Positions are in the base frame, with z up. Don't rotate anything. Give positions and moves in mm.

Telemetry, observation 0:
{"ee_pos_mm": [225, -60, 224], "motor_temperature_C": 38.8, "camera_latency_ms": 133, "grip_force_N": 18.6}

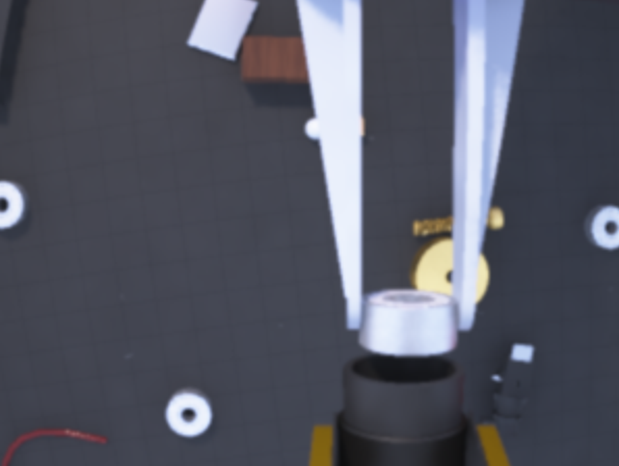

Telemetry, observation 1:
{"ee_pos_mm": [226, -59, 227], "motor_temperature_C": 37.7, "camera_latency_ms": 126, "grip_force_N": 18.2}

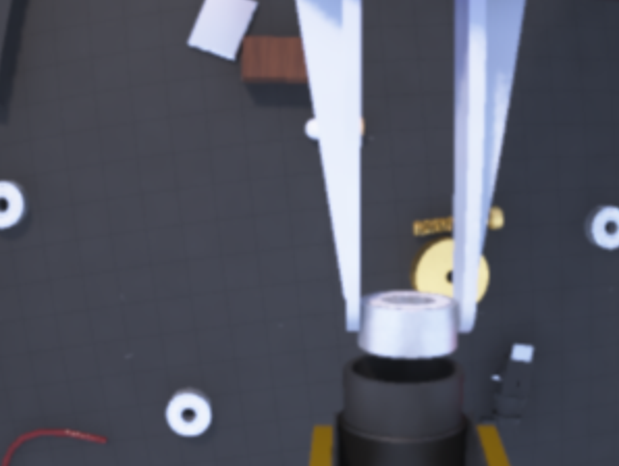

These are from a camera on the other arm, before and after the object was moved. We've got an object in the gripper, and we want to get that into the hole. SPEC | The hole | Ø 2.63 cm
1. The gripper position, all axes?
[226, -59, 227]
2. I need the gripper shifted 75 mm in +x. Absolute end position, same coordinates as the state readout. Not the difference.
[301, -59, 227]
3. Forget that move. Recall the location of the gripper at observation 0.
[225, -60, 224]
